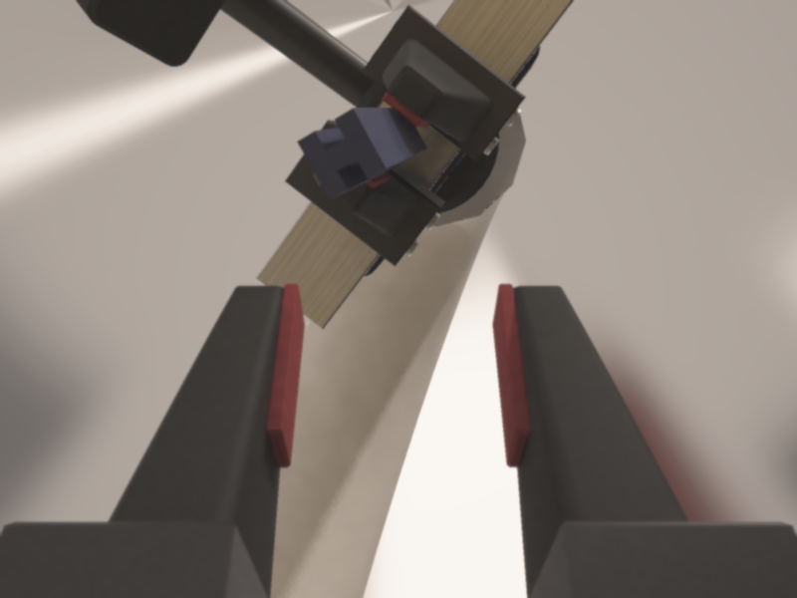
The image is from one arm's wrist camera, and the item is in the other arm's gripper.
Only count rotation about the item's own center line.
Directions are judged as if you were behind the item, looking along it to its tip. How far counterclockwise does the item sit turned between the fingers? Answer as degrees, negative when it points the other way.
+24
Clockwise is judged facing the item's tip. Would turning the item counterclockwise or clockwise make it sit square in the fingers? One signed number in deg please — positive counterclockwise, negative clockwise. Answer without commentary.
+24
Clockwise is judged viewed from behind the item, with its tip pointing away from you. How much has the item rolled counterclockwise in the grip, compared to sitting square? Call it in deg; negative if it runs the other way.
+24
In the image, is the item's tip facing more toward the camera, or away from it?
Toward
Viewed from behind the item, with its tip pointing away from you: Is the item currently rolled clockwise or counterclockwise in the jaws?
Counterclockwise
